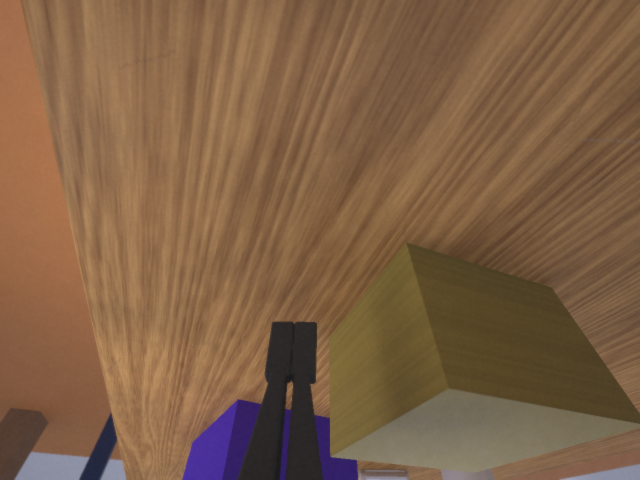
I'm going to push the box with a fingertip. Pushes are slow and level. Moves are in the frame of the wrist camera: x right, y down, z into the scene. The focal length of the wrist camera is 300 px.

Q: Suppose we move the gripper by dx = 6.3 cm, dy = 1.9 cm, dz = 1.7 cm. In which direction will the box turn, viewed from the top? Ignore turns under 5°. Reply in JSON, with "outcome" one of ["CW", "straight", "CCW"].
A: {"outcome": "straight"}

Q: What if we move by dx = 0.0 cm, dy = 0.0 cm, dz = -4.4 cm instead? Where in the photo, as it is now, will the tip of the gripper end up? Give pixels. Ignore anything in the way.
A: [281, 373]

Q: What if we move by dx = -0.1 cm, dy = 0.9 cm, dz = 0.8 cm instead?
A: [295, 341]
